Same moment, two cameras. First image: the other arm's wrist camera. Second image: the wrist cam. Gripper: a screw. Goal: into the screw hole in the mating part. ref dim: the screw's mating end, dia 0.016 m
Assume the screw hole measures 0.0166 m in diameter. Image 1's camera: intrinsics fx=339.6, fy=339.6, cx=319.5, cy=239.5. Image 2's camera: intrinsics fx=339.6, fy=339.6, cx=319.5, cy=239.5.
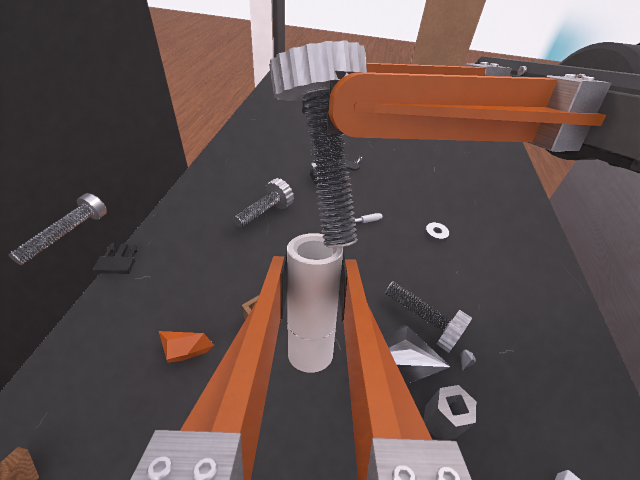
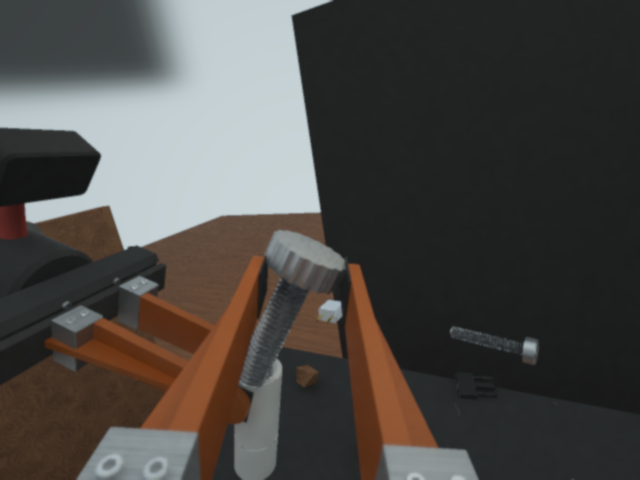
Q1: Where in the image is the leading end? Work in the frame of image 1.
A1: [340, 243]
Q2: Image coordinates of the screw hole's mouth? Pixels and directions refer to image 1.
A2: [315, 247]
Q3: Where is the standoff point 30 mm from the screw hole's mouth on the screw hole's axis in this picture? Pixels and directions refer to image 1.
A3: [318, 185]
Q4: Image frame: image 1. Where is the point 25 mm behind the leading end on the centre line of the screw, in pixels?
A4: [333, 187]
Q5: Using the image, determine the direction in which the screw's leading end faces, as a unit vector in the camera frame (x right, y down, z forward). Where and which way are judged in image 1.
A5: [0.14, 0.96, 0.24]
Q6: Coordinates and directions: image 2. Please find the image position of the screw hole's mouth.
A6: [259, 368]
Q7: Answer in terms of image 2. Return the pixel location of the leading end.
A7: [249, 377]
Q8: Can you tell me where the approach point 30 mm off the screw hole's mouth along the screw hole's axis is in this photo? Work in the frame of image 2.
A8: [260, 321]
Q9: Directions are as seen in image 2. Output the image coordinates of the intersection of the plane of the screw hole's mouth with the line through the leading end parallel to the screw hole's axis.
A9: [249, 382]
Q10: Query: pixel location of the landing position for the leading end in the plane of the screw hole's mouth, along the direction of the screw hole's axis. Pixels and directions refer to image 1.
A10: [340, 247]
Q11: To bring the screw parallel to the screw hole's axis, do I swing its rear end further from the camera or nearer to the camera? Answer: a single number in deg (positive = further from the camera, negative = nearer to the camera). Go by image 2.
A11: -2
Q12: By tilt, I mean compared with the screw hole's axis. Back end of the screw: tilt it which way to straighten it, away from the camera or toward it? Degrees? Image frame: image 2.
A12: Toward the camera, 2°
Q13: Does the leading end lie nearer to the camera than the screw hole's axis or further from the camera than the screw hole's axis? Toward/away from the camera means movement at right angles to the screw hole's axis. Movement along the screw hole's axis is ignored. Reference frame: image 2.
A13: Nearer
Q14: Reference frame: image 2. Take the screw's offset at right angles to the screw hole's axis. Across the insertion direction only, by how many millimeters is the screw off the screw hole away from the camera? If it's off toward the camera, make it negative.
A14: -10.3 mm
